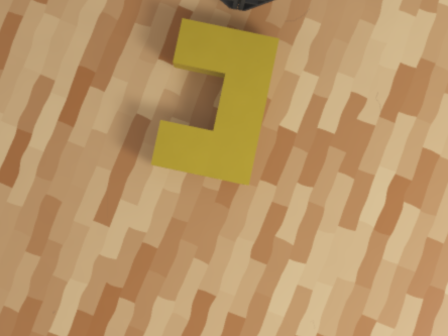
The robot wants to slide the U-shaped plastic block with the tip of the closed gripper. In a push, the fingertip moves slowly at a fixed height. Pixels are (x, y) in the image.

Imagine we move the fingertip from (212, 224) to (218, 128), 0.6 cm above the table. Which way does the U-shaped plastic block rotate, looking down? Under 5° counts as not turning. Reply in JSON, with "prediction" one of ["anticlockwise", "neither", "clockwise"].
{"prediction": "neither"}

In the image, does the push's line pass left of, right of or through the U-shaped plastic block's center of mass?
Through it

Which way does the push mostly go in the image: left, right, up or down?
up
